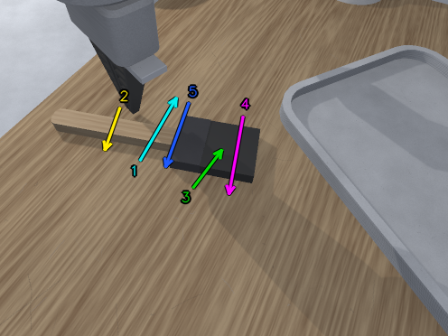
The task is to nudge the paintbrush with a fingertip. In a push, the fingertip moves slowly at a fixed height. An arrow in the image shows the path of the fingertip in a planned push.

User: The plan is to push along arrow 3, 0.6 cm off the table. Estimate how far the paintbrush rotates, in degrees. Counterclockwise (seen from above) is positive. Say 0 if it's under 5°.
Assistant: 17
